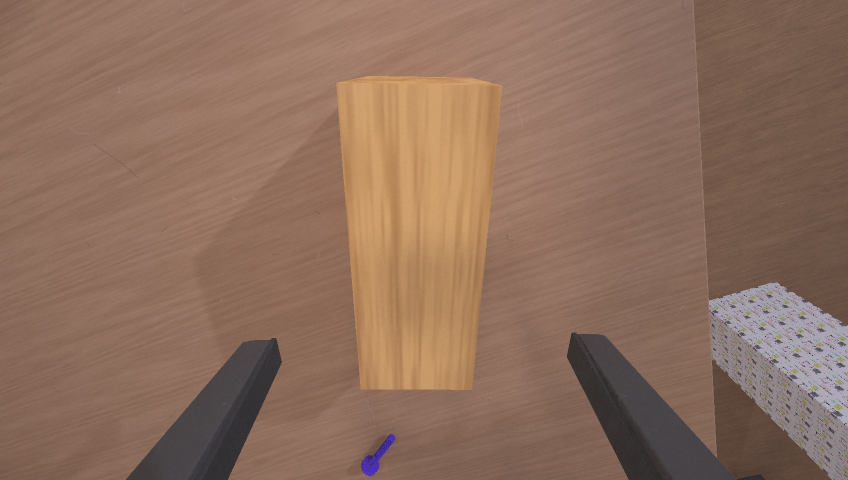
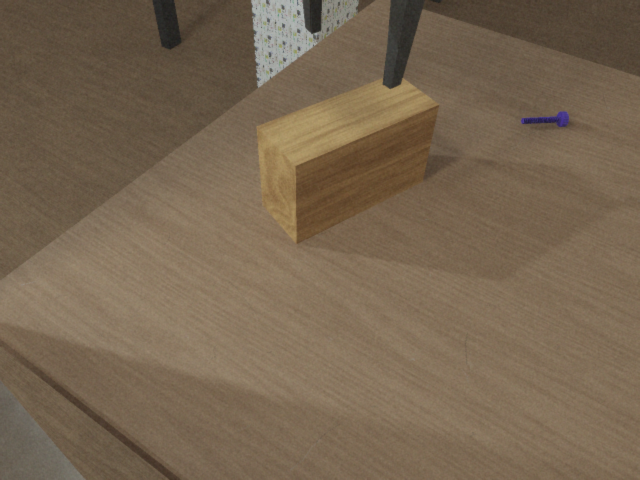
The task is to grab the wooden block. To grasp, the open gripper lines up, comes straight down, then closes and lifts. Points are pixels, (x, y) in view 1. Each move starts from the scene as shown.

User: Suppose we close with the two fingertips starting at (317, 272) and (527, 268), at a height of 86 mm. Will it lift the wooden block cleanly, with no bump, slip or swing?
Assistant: No

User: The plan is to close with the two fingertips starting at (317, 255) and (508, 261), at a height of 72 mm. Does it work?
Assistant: Yes

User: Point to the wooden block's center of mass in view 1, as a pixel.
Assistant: (418, 226)

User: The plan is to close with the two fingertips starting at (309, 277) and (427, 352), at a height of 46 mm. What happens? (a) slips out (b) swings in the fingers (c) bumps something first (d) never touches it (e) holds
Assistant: a

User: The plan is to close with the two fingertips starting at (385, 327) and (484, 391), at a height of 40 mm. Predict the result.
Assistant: A finger hits the wooden block on the way in.

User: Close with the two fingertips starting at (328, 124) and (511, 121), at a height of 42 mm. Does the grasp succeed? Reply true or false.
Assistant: true

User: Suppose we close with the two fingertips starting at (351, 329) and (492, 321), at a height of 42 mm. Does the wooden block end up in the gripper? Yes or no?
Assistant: Yes

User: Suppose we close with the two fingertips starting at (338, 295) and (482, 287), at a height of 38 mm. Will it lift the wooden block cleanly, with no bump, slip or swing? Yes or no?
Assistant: Yes

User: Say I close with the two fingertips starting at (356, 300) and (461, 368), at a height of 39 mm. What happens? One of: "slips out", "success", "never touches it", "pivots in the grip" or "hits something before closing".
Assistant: slips out

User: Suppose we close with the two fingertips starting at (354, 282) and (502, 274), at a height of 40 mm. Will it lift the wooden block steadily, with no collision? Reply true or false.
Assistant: true

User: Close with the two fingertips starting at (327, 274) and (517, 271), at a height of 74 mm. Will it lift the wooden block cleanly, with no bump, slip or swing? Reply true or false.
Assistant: true
